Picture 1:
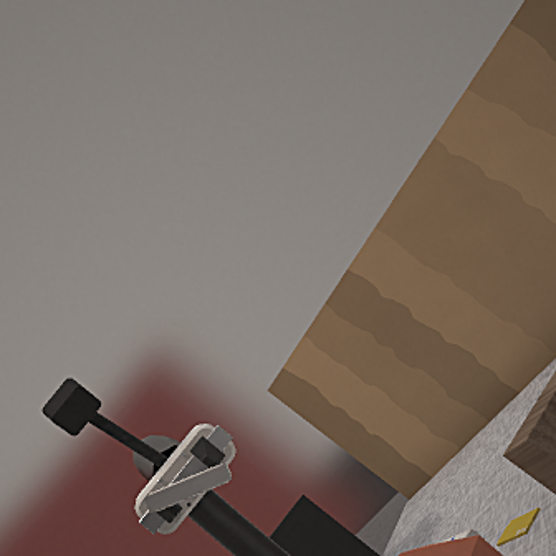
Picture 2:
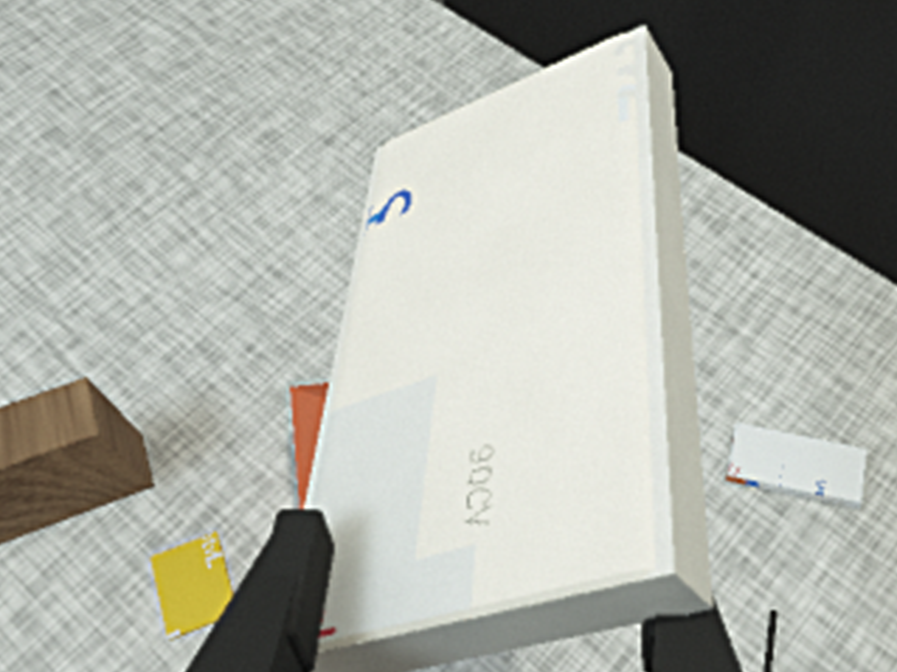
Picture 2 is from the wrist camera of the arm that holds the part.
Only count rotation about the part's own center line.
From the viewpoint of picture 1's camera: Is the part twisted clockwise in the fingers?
yes

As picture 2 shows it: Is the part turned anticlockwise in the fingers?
yes

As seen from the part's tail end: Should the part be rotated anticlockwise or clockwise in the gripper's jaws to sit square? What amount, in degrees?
clockwise, 28°

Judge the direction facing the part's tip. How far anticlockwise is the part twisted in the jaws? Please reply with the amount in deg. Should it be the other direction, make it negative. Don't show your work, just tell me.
-28
